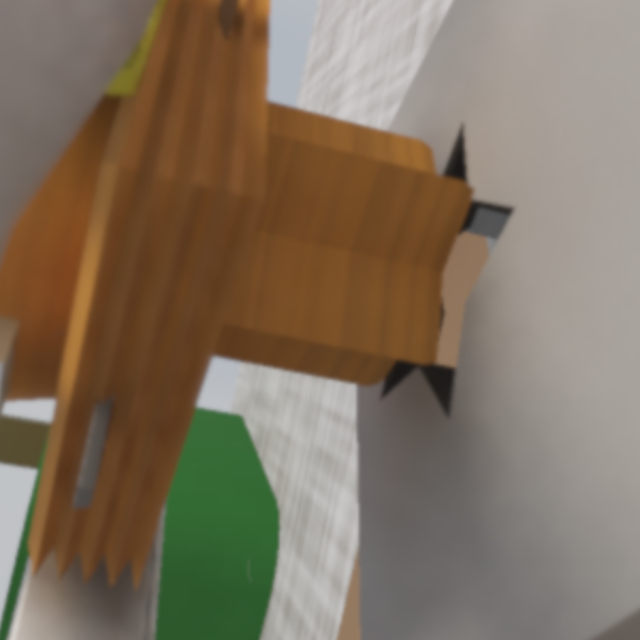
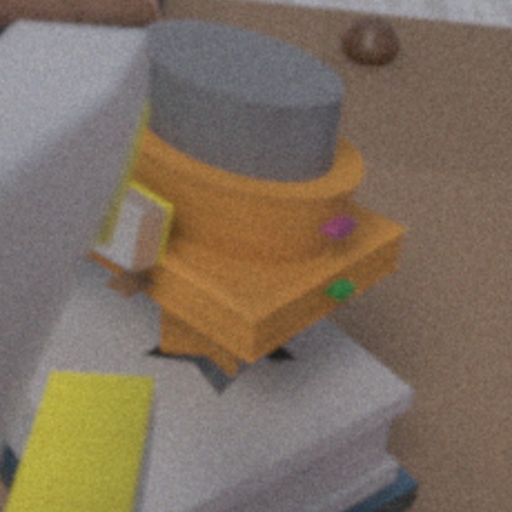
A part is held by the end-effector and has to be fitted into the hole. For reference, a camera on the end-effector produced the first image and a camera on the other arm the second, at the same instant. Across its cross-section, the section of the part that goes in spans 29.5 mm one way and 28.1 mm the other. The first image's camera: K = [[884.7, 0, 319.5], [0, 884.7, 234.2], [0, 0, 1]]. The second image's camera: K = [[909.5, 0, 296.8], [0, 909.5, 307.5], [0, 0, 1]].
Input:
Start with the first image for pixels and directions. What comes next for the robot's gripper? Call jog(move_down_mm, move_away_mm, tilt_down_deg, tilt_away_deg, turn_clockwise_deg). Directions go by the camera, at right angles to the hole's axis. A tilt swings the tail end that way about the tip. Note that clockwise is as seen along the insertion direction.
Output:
jog(0.5, -0.1, 0, -1, 11)
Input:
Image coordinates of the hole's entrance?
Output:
(434, 276)
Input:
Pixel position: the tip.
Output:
(418, 268)
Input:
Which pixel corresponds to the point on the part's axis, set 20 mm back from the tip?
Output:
(244, 228)
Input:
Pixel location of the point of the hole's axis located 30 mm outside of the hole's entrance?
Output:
(170, 214)
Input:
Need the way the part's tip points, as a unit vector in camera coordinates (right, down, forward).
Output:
[0.95, 0.22, 0.20]
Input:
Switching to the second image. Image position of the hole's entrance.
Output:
(222, 340)
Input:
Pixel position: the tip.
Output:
(222, 335)
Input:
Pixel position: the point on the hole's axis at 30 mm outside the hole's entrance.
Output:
(225, 231)
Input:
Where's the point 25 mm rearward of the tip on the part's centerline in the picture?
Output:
(227, 244)
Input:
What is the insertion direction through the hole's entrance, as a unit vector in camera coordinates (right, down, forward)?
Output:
[-0.07, 0.79, 0.61]
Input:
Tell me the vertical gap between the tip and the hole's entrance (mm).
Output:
2
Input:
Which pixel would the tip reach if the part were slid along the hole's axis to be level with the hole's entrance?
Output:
(222, 342)
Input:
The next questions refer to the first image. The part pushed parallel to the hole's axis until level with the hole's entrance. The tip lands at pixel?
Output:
(435, 272)
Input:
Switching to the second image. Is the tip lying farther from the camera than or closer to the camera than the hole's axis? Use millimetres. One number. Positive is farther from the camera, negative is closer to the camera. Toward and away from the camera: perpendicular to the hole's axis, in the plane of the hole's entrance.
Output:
-1
